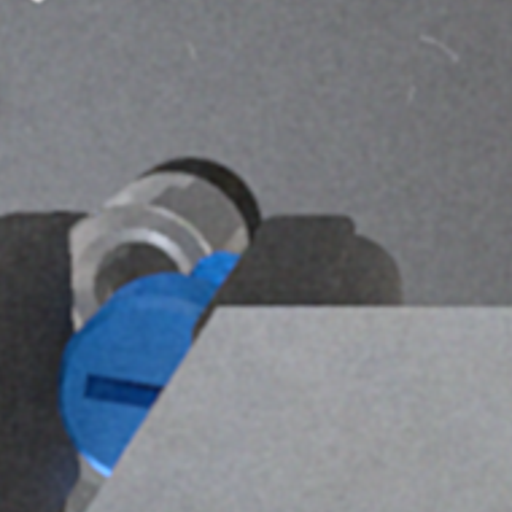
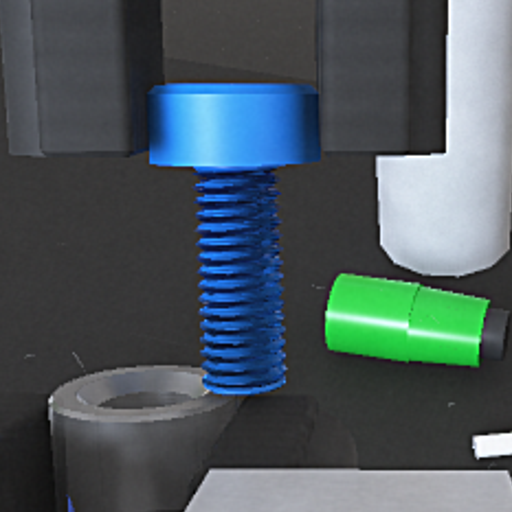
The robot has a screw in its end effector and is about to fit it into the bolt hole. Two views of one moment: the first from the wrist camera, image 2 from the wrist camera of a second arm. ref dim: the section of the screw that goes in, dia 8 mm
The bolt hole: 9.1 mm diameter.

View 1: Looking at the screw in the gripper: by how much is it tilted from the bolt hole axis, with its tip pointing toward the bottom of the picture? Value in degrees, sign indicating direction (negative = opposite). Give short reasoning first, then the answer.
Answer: Tip at (226, 289)
20 mm back along its center line: (177, 361)
If it were straight, that would be at (179, 361)
The difference has a component of 0.0 px toward the bottom of the picture
At about 11.96 px/mm, that's 0.0 / 11.96 = 0.0 mm
Its back end leans asin(0.0 / 20) = 0° that way
=> 0
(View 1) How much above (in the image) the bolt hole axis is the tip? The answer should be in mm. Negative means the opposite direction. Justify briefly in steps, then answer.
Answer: Tip at (226, 289), bolt hole at (133, 290)
Gap along the axis ≈ 0.2 mm
Pushed straight in, it lands at (226, 289)
Its miss has a component of 1.5 px toward the top of the picture
Scale that way ≈ 9.96 px/mm
Offset = 1.5 / 9.96 = 0.2 mm
=> 0.2
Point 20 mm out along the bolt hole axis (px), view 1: (67, 361)
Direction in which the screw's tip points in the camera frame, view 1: [0.03, -0.10, 1.00]
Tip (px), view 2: (244, 384)
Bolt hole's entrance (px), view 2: (145, 388)
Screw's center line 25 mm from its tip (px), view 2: (234, 115)
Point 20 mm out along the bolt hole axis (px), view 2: (134, 173)
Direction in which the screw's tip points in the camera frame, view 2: [0.01, 0.98, 0.20]
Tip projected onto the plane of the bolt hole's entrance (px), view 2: (244, 385)
